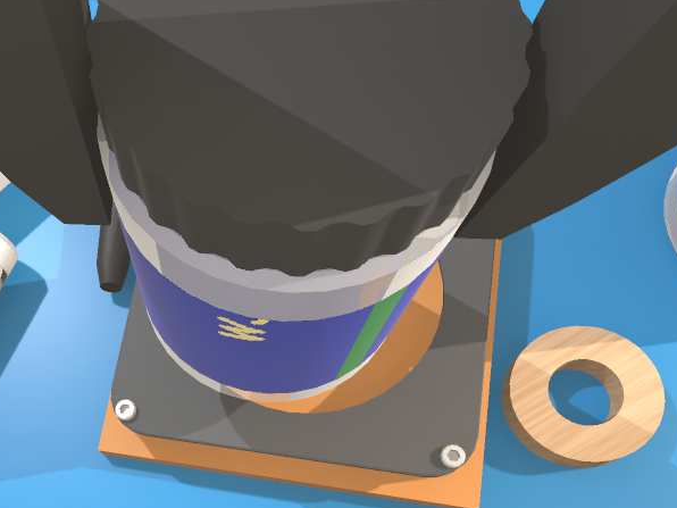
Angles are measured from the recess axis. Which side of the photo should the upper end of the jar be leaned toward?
The left.
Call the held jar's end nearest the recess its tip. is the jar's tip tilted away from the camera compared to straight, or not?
yes
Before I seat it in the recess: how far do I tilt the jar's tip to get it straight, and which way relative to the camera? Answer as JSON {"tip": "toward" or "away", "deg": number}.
{"tip": "toward", "deg": 2.2}
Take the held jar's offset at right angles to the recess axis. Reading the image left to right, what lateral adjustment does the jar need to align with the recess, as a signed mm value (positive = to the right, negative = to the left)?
+9.5 mm
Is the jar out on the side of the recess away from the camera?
No
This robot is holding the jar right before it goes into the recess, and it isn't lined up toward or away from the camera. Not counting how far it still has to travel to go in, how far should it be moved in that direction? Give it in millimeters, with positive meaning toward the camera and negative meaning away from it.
-6.3 mm
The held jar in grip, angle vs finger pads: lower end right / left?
Right
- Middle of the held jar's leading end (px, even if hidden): (269, 283)
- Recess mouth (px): (308, 289)
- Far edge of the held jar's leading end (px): (265, 180)
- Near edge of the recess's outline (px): (316, 412)
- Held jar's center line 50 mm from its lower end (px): (288, 150)
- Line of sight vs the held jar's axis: 25.2°
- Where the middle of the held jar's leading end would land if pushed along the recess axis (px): (273, 314)
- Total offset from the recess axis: 11.4 mm
